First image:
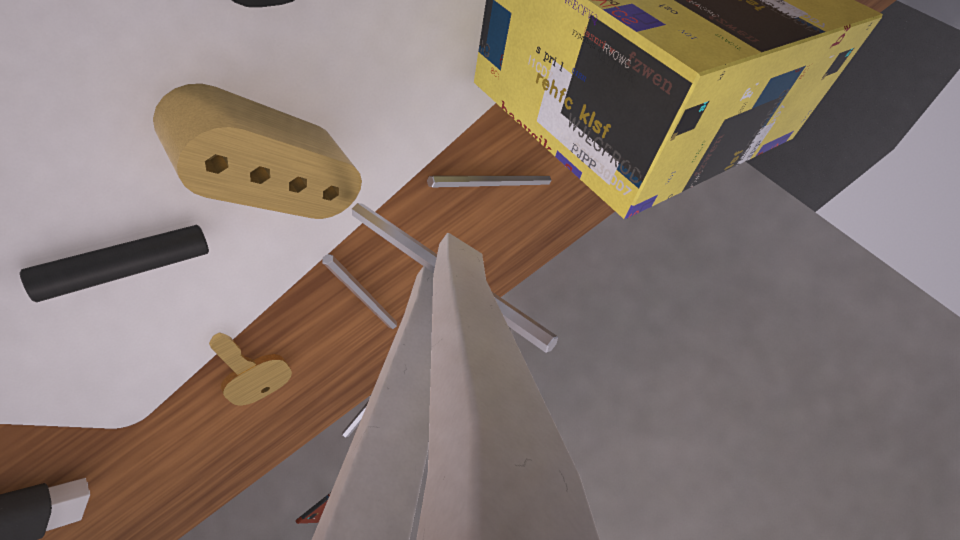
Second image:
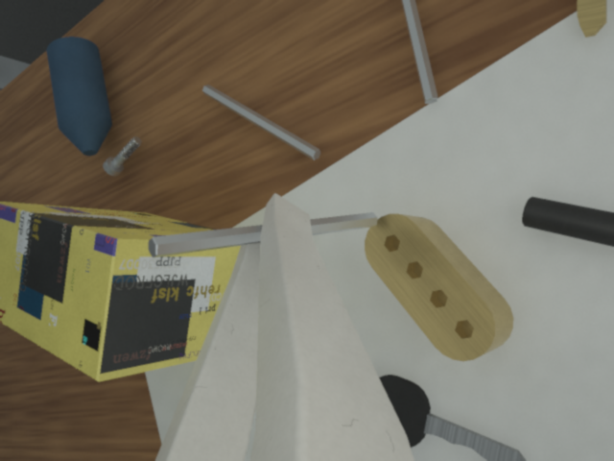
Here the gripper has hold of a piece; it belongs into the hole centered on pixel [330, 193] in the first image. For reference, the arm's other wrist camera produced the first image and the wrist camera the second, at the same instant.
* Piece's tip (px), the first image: (357,209)
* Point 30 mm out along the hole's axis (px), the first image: (382,265)
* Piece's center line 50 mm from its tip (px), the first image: (481,295)
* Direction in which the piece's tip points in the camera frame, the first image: [-0.73, -0.48, 0.48]
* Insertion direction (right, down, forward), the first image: [-0.57, -0.68, 0.45]
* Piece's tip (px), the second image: (372,219)
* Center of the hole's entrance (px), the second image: (392,243)
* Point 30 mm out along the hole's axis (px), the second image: (339,241)
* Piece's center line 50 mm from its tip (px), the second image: (237,236)
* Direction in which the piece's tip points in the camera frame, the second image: [0.74, -0.10, 0.66]
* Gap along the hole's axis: 3.2 mm
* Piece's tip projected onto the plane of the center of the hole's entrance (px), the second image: (377,220)
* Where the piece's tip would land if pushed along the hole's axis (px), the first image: (352,202)

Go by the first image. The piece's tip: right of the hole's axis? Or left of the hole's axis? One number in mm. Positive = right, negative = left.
+3.3

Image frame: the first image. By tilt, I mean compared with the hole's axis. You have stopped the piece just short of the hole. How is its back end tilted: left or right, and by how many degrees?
Right, 13.7°

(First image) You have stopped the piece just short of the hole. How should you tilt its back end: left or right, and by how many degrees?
Left, 13.7°

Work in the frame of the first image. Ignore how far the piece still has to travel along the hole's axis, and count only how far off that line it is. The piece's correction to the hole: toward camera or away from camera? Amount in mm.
Toward camera, 8.1 mm.

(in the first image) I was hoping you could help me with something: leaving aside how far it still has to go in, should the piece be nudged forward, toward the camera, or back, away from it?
forward

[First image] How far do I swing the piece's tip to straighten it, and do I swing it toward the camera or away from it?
4.9°, toward the camera

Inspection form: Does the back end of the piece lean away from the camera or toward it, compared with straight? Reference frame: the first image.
The back end leans 4.9° toward the camera.

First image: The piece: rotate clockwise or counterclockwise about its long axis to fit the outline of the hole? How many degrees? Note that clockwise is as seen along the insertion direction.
Clockwise, 3.1°

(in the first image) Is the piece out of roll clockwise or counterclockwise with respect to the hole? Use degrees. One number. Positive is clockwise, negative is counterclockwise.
-3.1
